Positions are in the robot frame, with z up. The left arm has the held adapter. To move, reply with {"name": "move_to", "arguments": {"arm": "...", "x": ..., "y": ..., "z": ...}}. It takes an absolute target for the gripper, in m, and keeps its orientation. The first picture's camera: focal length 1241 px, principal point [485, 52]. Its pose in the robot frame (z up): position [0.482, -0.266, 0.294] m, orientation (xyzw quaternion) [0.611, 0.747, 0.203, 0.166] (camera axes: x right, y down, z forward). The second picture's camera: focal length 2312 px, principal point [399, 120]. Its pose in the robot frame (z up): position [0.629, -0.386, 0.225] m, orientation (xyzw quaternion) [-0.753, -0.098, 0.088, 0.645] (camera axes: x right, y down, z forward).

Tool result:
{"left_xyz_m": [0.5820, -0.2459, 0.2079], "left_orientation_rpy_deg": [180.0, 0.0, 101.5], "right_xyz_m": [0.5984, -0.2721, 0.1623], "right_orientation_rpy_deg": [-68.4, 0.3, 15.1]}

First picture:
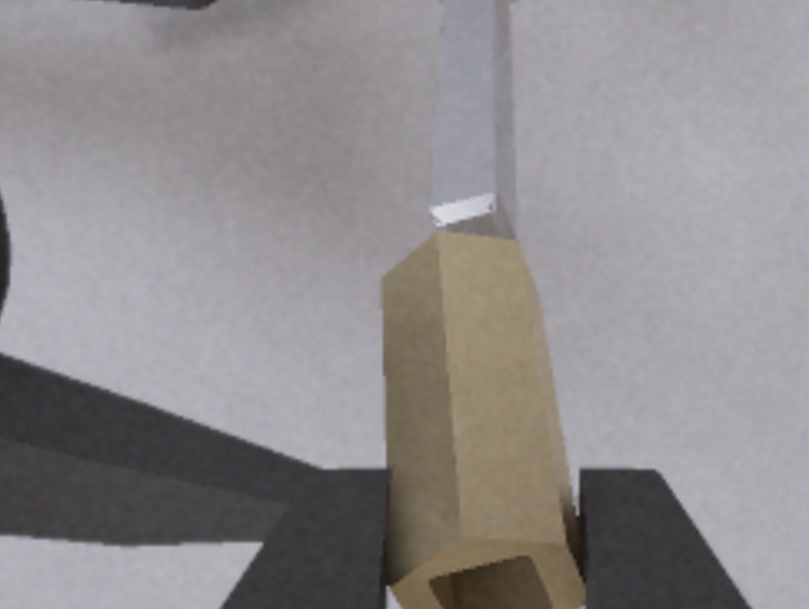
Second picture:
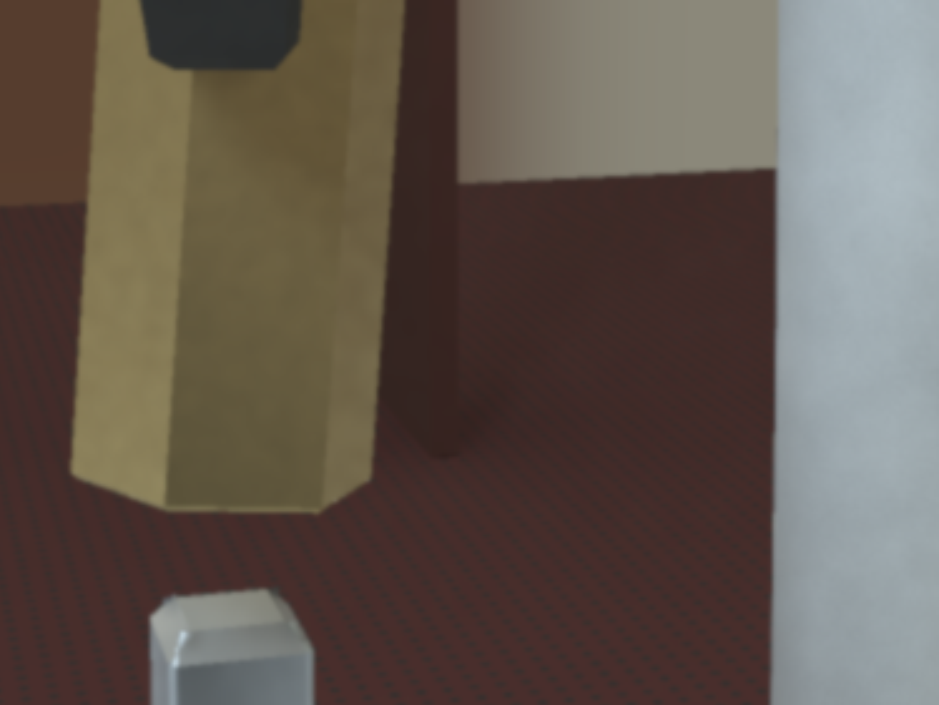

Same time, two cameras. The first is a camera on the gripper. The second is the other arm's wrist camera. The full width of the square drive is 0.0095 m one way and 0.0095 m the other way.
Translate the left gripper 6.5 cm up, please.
{"name": "move_to", "arguments": {"arm": "left", "x": 0.5820, "y": -0.2459, "z": 0.2729}}
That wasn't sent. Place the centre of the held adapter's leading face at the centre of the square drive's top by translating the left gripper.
{"name": "move_to", "arguments": {"arm": "left", "x": 0.5818, "y": -0.2445, "z": 0.1986}}
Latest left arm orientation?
[180.0, 0.0, 101.5]
